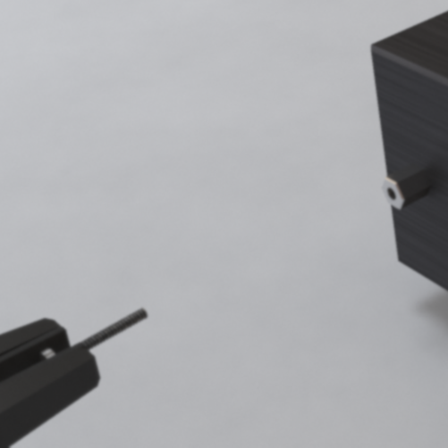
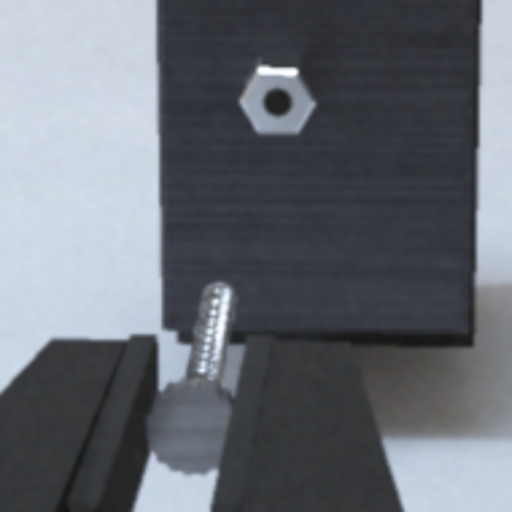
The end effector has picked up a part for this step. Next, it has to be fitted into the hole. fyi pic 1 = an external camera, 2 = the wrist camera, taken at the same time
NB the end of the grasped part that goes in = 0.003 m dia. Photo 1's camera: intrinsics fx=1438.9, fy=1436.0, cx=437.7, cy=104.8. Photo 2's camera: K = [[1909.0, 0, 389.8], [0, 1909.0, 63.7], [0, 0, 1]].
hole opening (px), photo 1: [391, 193]
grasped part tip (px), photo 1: [145, 312]
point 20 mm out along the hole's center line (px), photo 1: [331, 224]
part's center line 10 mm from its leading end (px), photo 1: [108, 332]
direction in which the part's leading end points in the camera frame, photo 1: [0.74, -0.40, 0.54]
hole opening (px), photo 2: [277, 102]
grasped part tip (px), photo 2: [219, 297]
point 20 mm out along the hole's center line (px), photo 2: [266, 146]
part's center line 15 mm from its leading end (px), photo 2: [205, 369]
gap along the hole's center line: 75.1 mm
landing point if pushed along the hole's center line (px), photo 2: [276, 86]
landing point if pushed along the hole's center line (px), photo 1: [390, 186]

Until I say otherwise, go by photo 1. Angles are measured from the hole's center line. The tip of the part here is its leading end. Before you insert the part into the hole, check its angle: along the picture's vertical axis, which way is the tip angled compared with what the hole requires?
Up

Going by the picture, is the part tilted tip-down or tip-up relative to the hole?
tip-up

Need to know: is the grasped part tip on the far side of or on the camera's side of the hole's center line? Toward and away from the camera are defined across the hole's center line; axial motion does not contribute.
camera's side

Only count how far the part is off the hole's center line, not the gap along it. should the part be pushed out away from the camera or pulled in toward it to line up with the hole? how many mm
pushed out away from the camera, 1.1 mm
